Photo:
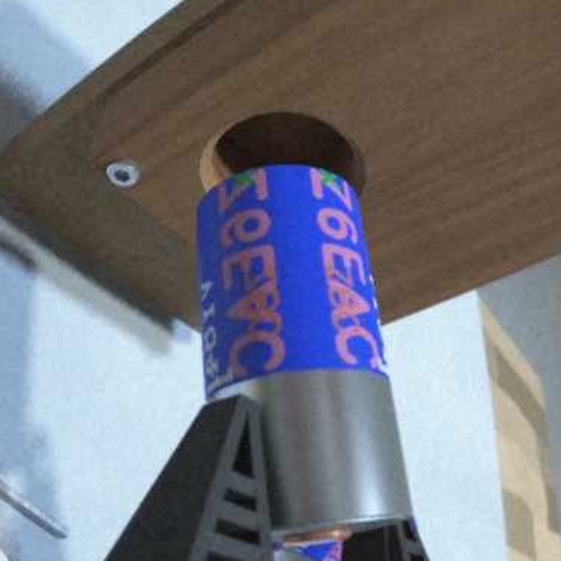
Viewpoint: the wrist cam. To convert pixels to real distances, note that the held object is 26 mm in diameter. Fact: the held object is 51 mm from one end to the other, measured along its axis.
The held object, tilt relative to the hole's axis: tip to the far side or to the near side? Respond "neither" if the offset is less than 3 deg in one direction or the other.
near side

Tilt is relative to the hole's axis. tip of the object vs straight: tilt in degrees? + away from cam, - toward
-10°

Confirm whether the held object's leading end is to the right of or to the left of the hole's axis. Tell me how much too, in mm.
left, 0.7 mm

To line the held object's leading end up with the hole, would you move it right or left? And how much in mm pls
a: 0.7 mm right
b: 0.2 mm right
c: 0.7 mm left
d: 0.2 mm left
a

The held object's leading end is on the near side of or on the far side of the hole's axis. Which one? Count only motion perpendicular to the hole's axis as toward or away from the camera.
near side

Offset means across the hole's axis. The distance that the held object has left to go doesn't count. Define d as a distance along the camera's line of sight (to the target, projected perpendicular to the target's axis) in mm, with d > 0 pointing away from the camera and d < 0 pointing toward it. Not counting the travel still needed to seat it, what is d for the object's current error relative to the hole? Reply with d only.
-8.6
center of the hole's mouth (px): x=282, y=176
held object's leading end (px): x=276, y=211
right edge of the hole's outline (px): x=355, y=180
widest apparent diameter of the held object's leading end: 161 px
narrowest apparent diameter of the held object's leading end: 87 px
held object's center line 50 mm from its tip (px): x=315, y=532
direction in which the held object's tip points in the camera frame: [-0.12, -0.83, 0.54]

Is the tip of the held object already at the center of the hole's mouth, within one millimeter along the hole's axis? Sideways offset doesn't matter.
no
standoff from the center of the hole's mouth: 17.1 mm
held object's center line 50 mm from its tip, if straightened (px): x=261, y=523
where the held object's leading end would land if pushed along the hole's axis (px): x=280, y=141
